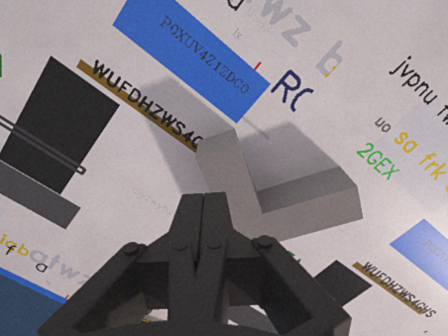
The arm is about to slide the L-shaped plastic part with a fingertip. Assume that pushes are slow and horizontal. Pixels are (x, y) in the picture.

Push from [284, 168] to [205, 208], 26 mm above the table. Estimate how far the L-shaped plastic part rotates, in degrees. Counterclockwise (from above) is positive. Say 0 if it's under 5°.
36

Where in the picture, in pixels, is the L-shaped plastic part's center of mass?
[267, 197]

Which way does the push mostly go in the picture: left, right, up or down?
left
